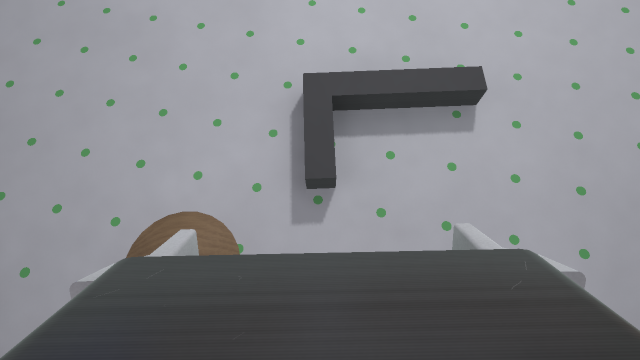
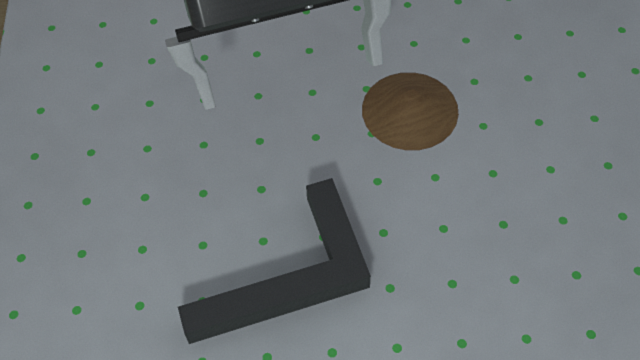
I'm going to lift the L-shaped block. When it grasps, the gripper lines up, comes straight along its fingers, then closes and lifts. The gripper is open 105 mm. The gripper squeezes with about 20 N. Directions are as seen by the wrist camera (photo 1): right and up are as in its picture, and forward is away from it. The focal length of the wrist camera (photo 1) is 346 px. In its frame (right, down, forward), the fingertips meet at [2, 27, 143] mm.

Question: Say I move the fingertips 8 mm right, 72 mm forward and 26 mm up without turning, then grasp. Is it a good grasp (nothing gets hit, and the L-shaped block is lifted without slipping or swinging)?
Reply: Yes

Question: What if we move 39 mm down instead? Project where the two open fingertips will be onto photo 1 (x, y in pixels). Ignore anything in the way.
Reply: [198, 343] and [452, 338]

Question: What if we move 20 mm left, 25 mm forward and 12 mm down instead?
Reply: [174, 263] and [391, 259]

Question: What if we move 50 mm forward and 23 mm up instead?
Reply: [229, 190] and [418, 185]

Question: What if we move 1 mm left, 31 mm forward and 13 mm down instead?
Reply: [217, 262] and [426, 257]

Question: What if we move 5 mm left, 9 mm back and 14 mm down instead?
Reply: [176, 288] and [447, 282]

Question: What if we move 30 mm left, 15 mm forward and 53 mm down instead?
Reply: [143, 357] and [374, 353]

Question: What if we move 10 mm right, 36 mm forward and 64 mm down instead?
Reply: [241, 358] and [445, 354]

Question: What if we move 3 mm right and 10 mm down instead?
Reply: [205, 272] and [460, 266]
